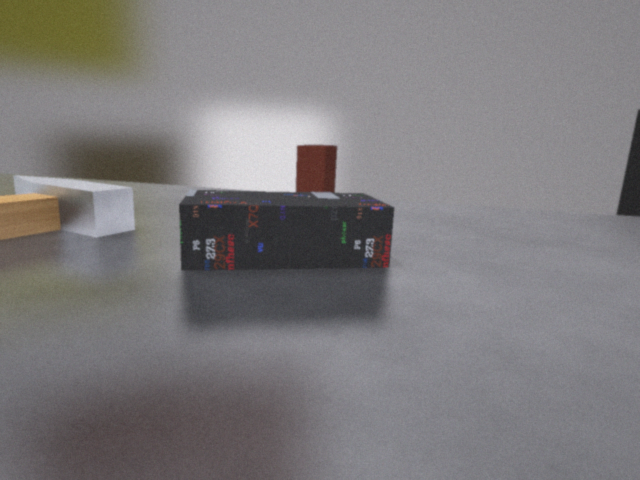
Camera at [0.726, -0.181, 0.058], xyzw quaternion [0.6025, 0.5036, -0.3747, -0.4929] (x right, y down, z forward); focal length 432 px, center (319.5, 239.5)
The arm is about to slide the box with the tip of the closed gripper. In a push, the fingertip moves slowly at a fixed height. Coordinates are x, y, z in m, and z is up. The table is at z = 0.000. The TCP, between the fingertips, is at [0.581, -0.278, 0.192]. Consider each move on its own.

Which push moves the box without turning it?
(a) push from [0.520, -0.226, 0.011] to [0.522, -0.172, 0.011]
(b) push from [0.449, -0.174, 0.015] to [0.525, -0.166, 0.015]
(a)

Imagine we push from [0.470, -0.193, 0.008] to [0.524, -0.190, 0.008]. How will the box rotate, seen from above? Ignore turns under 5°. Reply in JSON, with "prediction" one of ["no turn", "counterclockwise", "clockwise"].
{"prediction": "counterclockwise"}
